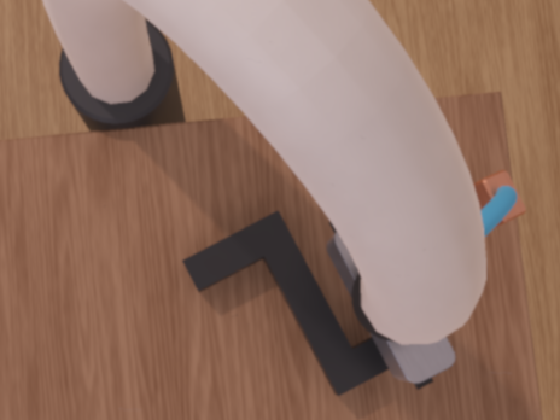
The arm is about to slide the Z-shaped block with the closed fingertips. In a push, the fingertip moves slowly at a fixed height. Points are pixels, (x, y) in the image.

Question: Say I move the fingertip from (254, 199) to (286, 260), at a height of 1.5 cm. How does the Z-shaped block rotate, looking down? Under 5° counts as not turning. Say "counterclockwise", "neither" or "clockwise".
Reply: neither

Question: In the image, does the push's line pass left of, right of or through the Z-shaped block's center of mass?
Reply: Through it

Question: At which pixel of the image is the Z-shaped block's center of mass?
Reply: (306, 303)
